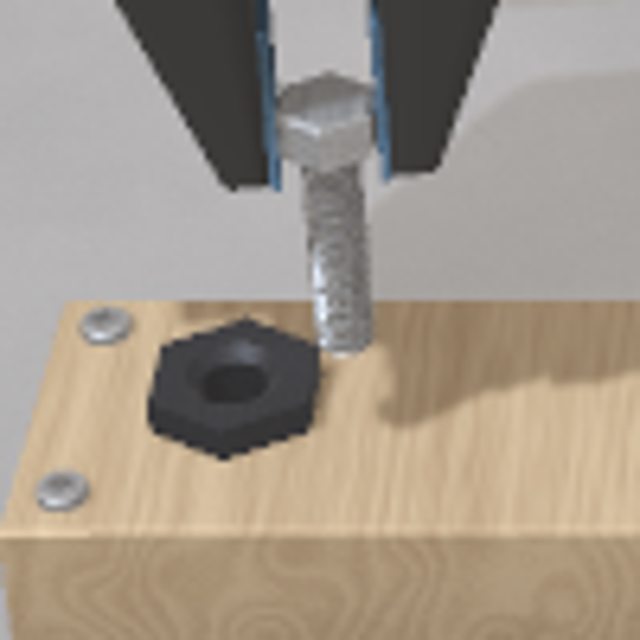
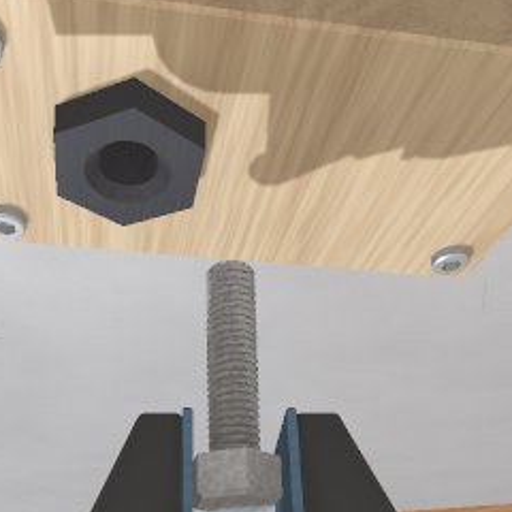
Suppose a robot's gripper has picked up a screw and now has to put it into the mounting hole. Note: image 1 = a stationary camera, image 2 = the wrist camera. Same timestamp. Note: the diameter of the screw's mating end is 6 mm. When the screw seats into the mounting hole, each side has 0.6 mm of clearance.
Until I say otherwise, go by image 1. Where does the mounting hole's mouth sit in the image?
(233, 373)

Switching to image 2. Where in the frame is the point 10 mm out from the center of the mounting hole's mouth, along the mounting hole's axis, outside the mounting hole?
(126, 250)

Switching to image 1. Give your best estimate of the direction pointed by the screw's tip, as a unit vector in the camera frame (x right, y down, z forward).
[0.02, 0.88, 0.47]

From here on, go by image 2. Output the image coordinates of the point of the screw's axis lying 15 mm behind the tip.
(232, 388)

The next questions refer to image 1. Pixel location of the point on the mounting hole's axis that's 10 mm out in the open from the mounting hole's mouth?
(225, 293)

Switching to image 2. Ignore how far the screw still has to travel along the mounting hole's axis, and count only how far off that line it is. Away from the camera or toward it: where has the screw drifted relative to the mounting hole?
Away from it

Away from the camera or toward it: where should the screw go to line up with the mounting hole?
Toward it

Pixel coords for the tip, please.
(230, 273)

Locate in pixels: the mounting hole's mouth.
(128, 173)

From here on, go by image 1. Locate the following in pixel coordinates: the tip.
(346, 339)

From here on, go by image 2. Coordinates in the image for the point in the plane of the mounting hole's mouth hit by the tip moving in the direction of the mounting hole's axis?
(228, 214)

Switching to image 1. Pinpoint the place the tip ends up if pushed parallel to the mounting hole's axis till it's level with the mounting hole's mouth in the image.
(352, 405)

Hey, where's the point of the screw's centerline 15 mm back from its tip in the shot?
(335, 216)

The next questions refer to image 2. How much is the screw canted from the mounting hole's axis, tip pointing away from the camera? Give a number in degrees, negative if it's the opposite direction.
0

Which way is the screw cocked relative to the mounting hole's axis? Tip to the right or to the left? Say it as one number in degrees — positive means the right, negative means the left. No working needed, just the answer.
0

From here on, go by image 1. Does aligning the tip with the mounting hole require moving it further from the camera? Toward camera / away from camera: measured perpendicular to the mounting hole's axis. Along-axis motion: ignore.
yes

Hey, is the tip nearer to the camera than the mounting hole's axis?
yes
